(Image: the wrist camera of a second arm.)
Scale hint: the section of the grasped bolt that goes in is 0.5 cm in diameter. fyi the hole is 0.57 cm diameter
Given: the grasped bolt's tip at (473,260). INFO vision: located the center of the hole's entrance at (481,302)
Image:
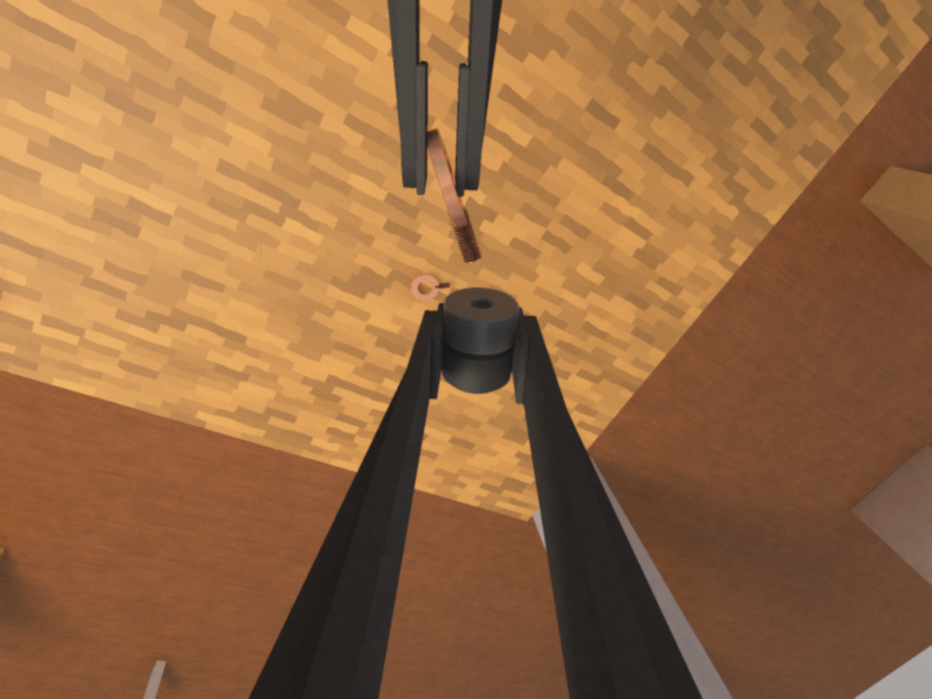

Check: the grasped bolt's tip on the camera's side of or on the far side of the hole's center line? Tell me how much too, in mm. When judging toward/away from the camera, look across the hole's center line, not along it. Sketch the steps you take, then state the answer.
Tip at (473,260), hole at (481,302)
Gap along the axis ≈ 11.9 mm
Pushed straight in, it lands at (470,302)
Its miss has a component of 0.9 px towards the camera
Scale that way ≈ 1.68 px/mm
Offset = 0.9 / 1.68 = 0.5 mm
Answer: 0.5 mm to the camera's side
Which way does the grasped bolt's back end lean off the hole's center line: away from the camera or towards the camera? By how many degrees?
6° away
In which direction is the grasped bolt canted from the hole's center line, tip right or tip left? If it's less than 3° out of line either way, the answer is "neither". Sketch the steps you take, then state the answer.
Tip at (473,260)
30 mm back along its center line: (433,137)
If it were straight, that would be at (481,131)
The difference has a component of 48.6 px left
At about 4.47 px/mm, that's 48.6 / 4.47 = 10.9 mm
Its back end leans asin(10.9 / 30) = 21° that way, so its tip points right
Answer: right
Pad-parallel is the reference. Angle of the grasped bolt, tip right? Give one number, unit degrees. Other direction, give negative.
20
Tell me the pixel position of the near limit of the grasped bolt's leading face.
(472,263)
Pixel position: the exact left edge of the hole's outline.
(470,301)
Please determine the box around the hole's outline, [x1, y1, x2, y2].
[471, 298, 492, 307]
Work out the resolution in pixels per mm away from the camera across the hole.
1.7
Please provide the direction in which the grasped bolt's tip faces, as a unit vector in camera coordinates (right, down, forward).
[0.31, 0.86, 0.41]
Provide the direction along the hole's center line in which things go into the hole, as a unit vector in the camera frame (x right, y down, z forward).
[-0.05, 0.85, 0.53]
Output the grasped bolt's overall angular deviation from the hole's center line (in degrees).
22
